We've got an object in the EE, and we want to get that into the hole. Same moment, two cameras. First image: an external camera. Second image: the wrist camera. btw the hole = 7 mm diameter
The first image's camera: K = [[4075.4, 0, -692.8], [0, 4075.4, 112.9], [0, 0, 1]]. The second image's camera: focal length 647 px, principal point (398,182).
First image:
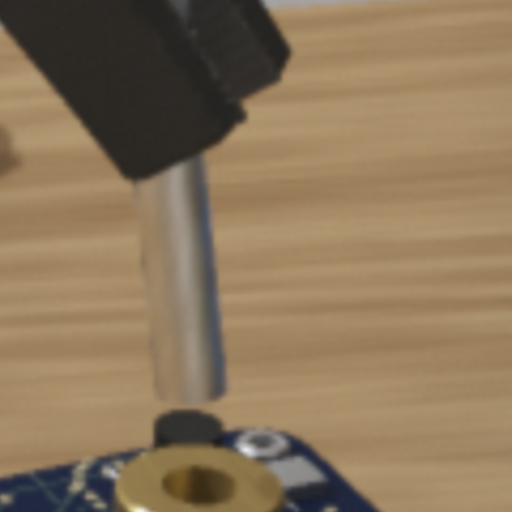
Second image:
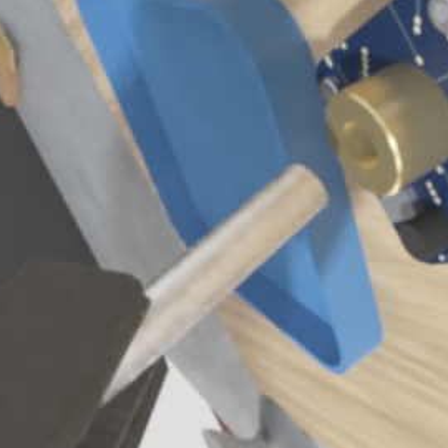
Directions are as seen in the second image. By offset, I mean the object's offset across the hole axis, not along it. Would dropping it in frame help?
No
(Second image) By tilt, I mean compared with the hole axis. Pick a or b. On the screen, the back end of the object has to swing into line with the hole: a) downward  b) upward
b
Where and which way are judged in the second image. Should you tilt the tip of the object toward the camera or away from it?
toward
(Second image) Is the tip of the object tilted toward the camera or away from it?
away
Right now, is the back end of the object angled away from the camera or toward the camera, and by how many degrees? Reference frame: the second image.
Toward the camera, 4 degrees
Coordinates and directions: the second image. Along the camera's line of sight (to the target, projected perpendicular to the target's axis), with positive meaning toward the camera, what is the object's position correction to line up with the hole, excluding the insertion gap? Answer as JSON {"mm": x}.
{"mm": -1}
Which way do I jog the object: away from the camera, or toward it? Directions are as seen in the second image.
away
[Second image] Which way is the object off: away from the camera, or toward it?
toward
